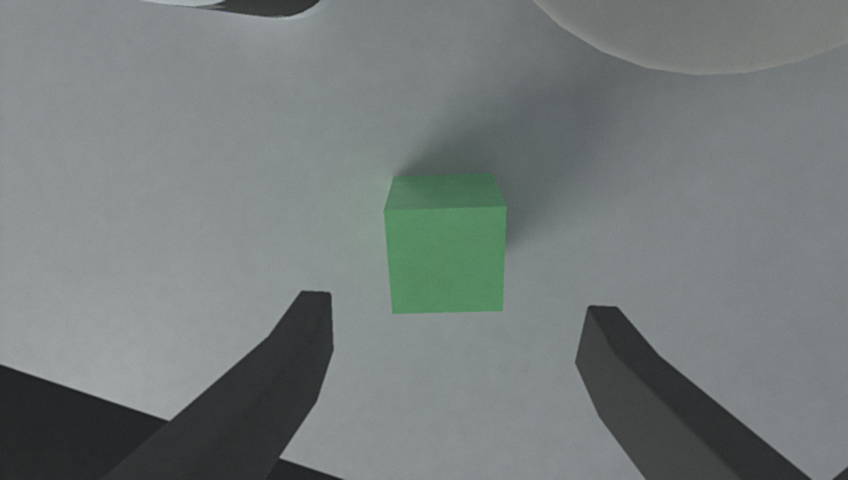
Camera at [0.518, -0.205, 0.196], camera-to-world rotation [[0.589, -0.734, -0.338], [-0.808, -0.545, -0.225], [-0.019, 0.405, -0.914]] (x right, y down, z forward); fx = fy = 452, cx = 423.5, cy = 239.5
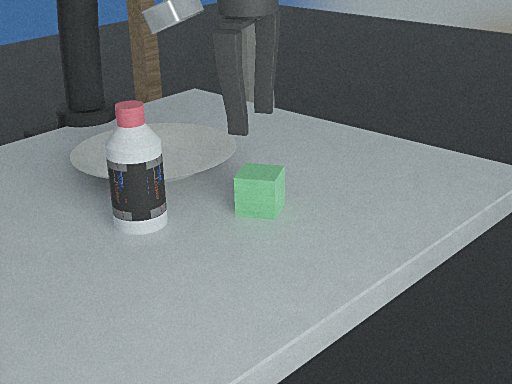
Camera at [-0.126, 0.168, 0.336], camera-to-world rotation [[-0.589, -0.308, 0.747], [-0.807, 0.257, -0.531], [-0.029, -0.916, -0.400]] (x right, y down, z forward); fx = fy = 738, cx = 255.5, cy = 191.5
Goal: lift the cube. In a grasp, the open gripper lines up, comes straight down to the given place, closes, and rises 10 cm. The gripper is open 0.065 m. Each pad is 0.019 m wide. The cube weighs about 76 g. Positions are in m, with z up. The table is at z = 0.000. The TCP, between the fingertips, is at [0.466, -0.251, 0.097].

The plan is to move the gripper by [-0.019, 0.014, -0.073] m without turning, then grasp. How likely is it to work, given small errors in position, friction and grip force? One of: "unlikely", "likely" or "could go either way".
unlikely

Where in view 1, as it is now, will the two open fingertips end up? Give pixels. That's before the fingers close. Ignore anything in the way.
[316, 234] and [471, 242]

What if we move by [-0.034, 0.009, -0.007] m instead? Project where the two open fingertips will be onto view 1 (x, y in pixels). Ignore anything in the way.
[253, 370] and [472, 381]

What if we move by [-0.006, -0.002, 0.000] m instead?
[327, 340] and [571, 353]
